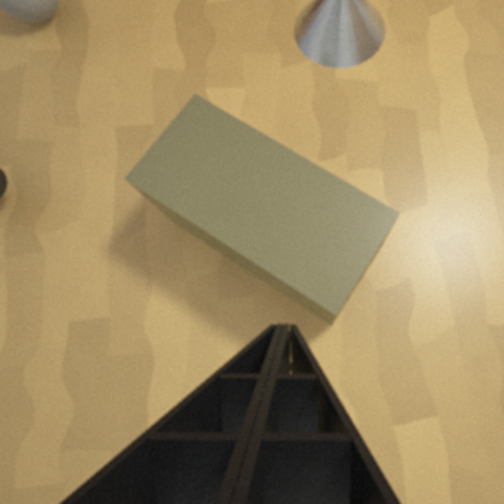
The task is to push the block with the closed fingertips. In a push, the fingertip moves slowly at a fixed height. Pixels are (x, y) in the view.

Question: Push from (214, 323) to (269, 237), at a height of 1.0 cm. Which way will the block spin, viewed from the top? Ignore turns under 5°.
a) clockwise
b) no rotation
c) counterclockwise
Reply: b

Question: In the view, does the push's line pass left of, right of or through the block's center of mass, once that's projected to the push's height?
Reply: Through it

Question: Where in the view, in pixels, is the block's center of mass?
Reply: (268, 218)

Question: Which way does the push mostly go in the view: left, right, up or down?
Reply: up
